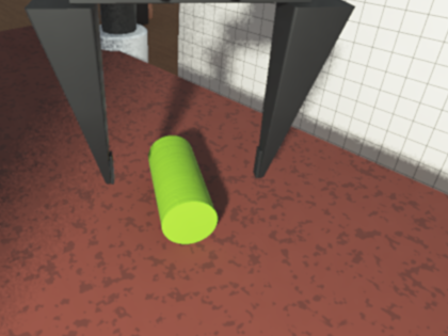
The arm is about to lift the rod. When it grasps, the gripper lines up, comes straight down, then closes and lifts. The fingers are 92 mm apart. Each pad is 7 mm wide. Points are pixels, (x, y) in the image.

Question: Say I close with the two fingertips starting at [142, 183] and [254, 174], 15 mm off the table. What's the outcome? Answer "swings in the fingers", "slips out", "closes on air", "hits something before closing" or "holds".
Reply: holds
